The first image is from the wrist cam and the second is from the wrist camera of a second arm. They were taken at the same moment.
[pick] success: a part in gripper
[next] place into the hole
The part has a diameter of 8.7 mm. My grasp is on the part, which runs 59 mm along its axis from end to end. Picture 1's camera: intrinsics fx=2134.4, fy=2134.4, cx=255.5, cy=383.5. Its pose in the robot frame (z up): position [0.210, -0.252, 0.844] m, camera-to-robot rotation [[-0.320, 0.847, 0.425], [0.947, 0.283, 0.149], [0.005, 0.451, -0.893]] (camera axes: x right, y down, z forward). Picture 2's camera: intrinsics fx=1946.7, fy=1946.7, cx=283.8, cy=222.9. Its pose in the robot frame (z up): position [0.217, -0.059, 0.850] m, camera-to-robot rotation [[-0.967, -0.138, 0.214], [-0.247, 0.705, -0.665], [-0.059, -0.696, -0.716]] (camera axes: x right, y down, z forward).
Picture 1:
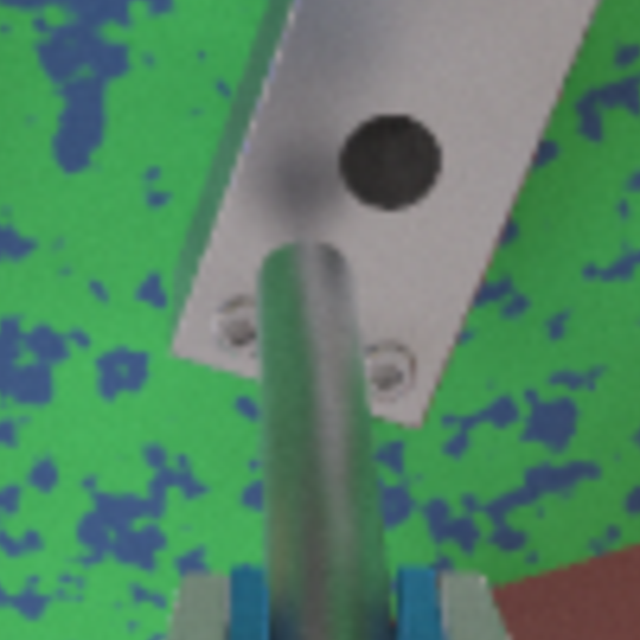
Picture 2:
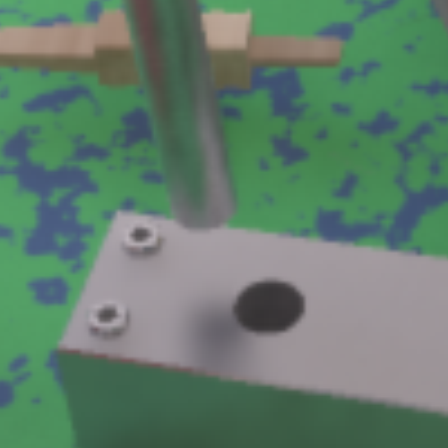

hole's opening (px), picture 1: [390, 162]
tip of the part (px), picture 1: [305, 284]
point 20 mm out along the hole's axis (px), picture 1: [405, 250]
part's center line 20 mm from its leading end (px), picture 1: [313, 402]
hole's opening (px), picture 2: [269, 306]
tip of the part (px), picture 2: [205, 206]
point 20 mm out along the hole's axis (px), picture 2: [258, 196]
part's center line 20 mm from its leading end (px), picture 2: [179, 90]
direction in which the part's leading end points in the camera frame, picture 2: [0.12, 0.68, 0.72]
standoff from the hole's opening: 11 mm
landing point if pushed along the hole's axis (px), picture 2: [212, 267]
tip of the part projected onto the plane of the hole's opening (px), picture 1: [301, 233]
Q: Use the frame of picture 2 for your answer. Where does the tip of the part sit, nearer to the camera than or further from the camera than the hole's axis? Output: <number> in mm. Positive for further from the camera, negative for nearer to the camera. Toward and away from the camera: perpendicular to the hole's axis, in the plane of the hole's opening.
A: 8
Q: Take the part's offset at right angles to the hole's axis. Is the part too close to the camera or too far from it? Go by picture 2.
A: Too far
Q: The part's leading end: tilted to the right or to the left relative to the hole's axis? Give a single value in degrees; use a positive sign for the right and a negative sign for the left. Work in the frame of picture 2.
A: 4
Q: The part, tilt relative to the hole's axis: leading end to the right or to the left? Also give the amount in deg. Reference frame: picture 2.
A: 4° right
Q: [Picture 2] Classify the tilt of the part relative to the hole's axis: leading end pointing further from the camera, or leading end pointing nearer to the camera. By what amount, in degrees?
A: 0°
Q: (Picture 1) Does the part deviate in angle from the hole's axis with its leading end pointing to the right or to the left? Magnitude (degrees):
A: 0°
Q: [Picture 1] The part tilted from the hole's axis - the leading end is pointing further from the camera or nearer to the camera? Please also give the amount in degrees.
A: 4° nearer
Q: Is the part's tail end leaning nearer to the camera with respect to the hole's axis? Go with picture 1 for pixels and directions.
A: no
